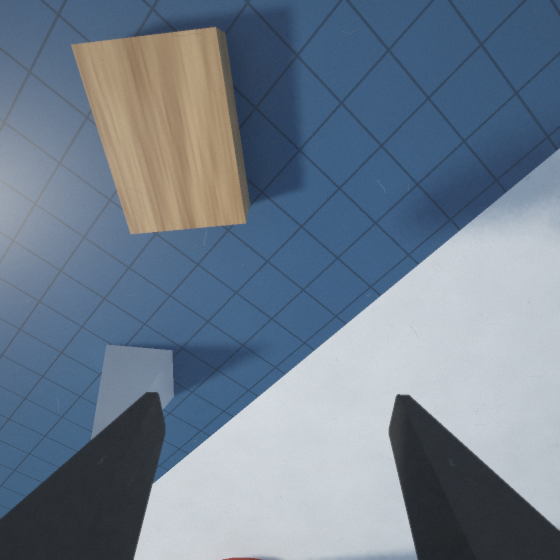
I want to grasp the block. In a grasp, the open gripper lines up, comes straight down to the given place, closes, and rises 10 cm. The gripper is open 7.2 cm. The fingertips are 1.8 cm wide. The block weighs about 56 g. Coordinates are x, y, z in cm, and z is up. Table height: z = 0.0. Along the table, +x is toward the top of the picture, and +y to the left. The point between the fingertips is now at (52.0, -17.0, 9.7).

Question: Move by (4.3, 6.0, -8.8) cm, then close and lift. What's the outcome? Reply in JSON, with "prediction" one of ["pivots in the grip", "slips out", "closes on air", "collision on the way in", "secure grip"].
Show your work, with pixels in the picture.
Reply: Open fingertips: (70, 195) and (227, 196)
Their height above the table: 0.9 cm
Way in: a finger hits the block at (221, 191).
Answer: {"prediction": "collision on the way in"}

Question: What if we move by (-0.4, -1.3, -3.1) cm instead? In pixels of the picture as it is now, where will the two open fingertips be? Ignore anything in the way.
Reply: (219, 355) and (403, 357)

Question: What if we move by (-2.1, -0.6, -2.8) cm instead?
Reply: (203, 393) and (381, 394)

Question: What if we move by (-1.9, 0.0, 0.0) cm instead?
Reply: (171, 450) and (383, 452)

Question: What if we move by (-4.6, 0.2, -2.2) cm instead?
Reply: (188, 446) and (358, 447)
